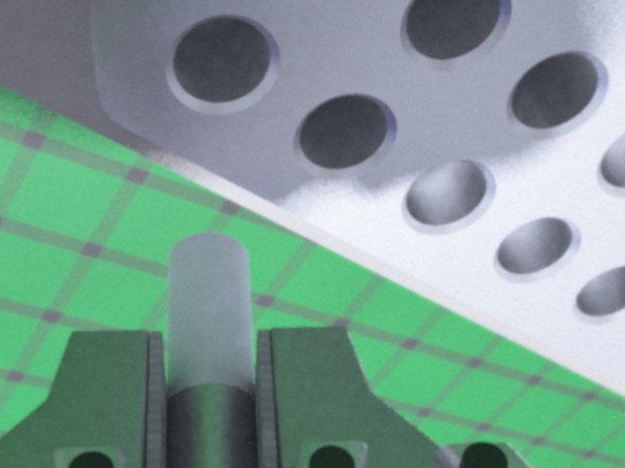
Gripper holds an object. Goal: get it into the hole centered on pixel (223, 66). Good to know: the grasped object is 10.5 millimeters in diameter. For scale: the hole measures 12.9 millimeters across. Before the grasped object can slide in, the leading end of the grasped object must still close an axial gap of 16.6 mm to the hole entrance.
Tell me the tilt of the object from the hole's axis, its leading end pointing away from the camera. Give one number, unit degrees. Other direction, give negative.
-3

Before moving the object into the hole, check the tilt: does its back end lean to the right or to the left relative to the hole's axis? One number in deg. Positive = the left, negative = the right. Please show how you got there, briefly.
Leading end at (208, 257)
30 mm back along its center line: (212, 454)
If it were straight, that would be at (245, 439)
The difference has a component of 36.8 px to the left
At about 8.83 px/mm, that's 36.8 / 8.83 = 4.2 mm
Its back end leans asin(4.2 / 30) = 8° that way, so its leading end points to the right
So: 8

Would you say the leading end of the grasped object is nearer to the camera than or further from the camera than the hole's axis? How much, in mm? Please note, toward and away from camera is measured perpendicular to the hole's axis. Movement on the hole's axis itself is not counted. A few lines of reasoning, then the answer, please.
Leading end at (208, 257), hole at (223, 66)
Gap along the axis ≈ 16.6 mm
Pushed straight in, it lands at (192, 177)
Its miss has a component of 100.9 px further from the camera
Scale that way ≈ 5.95 px/mm
Offset = 100.9 / 5.95 = 17.0 mm
So: 17.0 mm further

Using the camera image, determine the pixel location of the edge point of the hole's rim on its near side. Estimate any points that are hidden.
(214, 24)

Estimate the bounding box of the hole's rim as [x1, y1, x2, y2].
[174, 22, 271, 107]

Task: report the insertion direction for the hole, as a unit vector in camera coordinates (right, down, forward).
[-0.18, -0.73, 0.67]

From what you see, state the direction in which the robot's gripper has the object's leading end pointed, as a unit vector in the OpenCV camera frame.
[-0.05, -0.79, 0.62]

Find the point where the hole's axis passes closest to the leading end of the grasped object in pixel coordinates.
(244, 144)
